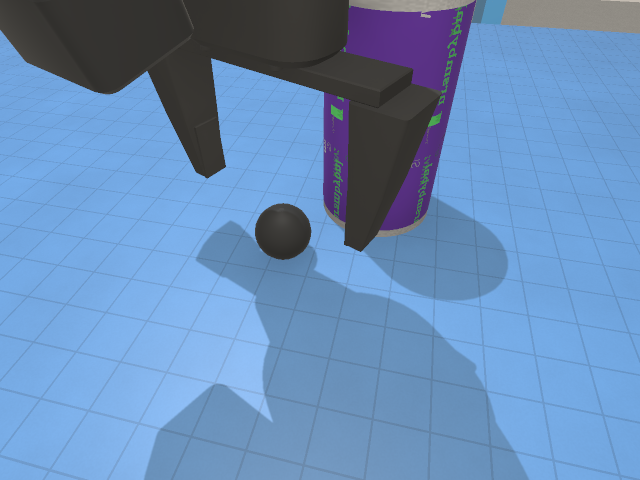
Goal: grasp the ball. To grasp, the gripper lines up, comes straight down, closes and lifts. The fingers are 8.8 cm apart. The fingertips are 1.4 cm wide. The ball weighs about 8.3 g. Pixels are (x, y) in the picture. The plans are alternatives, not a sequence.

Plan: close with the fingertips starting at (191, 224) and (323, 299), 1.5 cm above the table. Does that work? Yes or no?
No

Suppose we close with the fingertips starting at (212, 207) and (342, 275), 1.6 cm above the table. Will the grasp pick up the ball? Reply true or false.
true

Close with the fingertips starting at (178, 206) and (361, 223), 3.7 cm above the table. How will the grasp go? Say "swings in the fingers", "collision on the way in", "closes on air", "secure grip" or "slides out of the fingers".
closes on air

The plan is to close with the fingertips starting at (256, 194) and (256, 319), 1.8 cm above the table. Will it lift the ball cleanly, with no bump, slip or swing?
No

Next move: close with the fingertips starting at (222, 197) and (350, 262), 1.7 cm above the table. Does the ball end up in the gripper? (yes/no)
yes
